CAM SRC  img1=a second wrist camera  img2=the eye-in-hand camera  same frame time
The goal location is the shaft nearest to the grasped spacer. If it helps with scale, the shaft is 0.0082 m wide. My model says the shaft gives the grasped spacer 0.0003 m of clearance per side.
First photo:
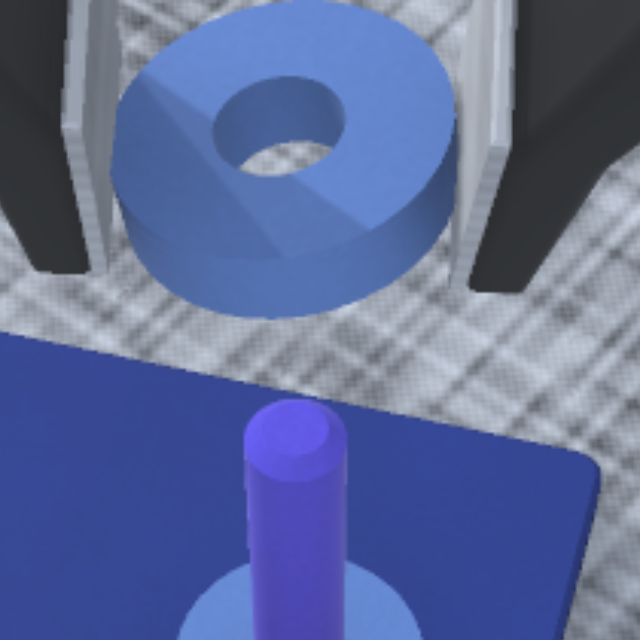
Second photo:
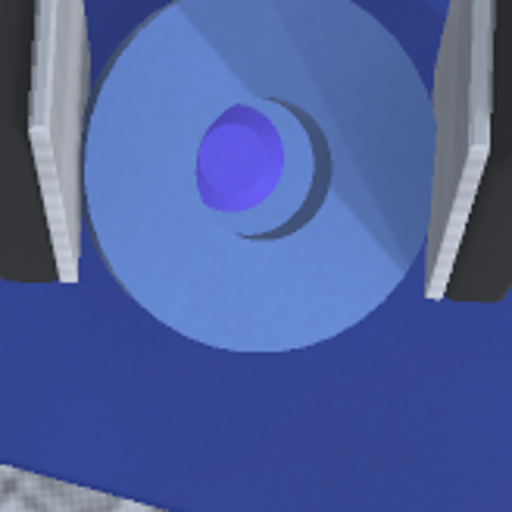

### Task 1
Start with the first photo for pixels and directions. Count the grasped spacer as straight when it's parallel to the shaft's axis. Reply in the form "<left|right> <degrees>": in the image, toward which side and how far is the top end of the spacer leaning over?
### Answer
left 7
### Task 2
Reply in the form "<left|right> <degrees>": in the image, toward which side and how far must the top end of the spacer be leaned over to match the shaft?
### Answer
right 7
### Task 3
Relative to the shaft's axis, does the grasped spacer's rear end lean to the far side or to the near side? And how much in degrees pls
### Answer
Far side, 1°
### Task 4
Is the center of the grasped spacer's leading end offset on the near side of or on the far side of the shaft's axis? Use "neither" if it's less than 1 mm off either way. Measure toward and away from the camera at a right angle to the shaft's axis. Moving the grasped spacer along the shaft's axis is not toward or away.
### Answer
neither
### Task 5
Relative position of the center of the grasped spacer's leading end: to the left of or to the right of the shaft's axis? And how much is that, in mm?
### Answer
0.0 mm
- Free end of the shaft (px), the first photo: [295, 428]
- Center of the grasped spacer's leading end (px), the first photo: [291, 189]
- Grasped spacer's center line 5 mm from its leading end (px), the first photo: [280, 136]
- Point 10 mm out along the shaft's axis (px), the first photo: [293, 347]
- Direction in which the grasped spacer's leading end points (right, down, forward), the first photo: [0.17, 0.49, 0.85]
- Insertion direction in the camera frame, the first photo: [0.05, 0.49, 0.87]
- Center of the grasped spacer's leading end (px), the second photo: [248, 166]
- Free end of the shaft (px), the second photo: [232, 158]
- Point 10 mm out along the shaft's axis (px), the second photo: [237, 161]
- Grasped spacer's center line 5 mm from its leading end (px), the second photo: [261, 169]
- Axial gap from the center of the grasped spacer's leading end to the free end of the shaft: 26.7 mm
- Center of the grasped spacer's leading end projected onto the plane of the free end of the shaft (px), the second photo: [232, 158]
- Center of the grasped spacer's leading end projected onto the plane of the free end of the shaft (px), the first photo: [295, 428]
